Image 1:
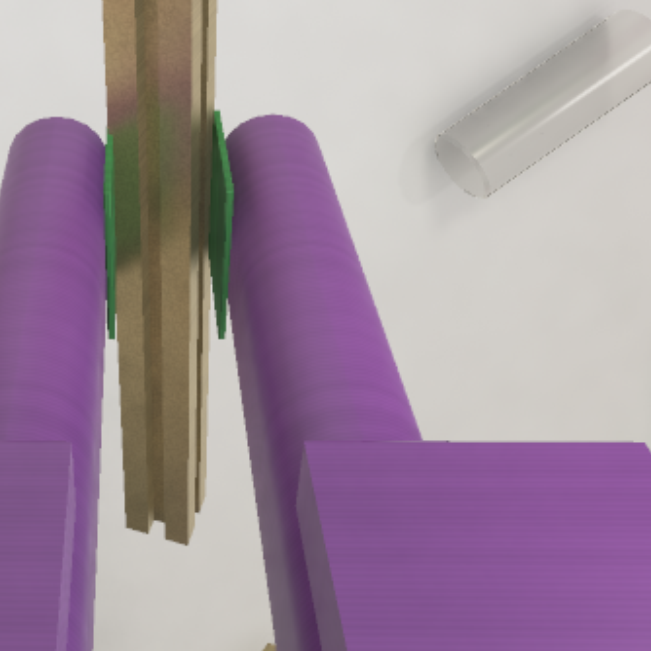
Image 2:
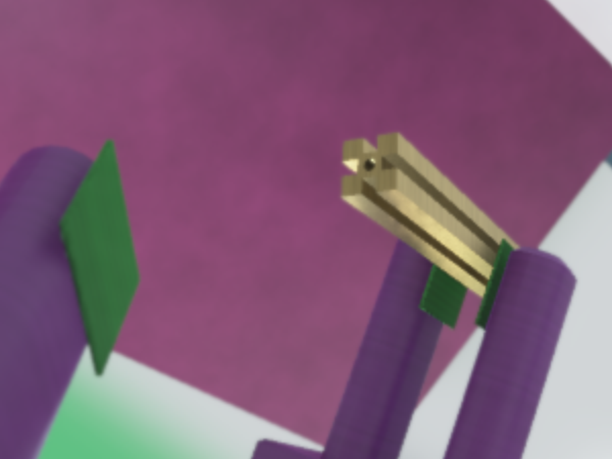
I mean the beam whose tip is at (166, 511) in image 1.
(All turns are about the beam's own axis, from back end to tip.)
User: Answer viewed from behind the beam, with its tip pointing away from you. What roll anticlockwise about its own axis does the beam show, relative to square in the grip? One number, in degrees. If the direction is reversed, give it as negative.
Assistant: -20
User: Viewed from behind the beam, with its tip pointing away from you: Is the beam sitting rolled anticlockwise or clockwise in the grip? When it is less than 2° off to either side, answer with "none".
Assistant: Clockwise
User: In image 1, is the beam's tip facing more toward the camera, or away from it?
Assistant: Away
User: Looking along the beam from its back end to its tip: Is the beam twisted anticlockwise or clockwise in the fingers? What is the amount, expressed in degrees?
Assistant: Clockwise, 20°
